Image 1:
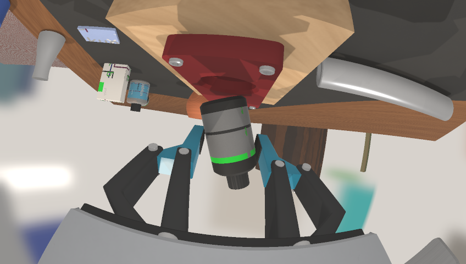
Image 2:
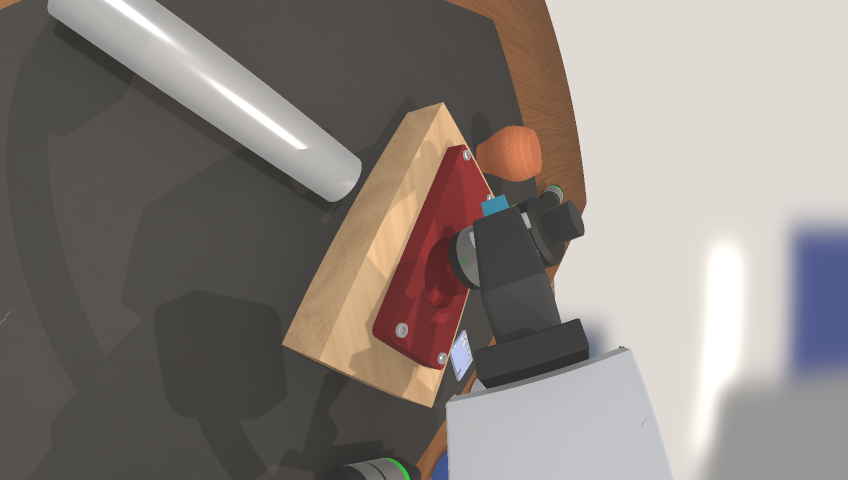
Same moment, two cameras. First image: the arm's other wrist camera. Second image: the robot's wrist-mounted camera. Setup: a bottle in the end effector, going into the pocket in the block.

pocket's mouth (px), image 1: (227,86)
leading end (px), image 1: (222,99)
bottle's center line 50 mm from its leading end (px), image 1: (237,175)
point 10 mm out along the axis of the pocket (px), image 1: (225,103)
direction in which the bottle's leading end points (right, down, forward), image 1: [-0.19, -0.97, -0.16]
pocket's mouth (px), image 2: (446,275)
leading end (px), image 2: (467,261)
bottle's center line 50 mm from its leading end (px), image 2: (560,224)
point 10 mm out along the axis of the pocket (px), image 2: (465,276)
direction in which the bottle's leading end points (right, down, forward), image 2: [-0.65, 0.31, 0.69]
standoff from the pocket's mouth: 0.63 cm
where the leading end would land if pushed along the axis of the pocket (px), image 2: (455,261)
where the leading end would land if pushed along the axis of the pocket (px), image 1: (223,89)
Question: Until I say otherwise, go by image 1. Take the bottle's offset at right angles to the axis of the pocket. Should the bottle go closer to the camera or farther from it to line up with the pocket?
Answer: Closer
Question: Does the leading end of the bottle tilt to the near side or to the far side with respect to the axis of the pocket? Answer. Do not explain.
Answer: near side
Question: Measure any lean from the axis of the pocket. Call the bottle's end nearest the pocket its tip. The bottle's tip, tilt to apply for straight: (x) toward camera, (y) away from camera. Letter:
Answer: y
